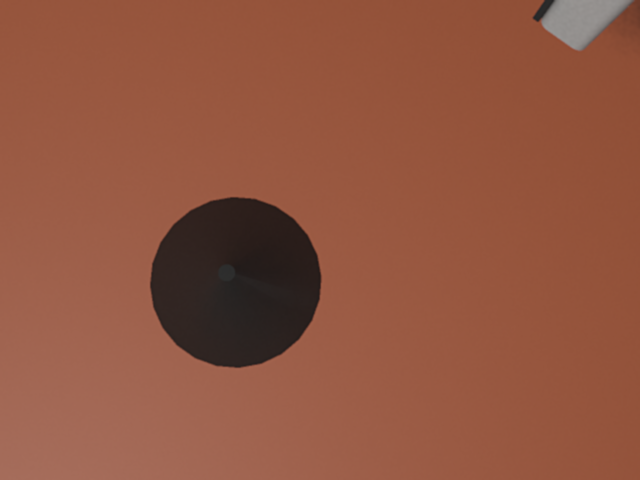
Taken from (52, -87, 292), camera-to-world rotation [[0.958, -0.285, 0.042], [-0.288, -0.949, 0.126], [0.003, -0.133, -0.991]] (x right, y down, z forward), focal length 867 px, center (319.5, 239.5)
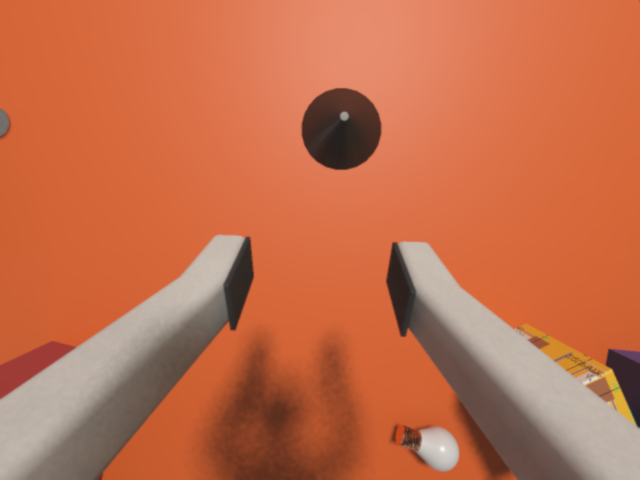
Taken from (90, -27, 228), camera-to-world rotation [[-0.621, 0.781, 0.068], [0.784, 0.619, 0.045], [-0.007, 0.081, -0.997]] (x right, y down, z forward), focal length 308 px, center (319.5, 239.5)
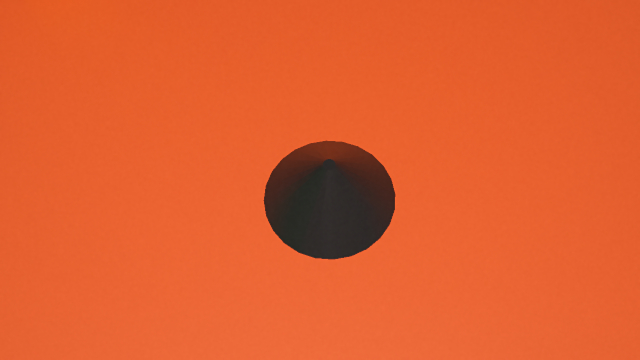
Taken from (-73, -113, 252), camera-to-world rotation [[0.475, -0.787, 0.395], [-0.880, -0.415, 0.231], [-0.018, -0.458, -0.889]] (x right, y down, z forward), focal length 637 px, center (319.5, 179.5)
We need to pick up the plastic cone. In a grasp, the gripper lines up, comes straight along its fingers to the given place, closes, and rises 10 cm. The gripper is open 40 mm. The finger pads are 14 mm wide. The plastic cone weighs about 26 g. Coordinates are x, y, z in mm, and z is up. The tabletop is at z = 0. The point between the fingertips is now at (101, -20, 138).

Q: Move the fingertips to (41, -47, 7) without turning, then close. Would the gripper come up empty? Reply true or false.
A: true
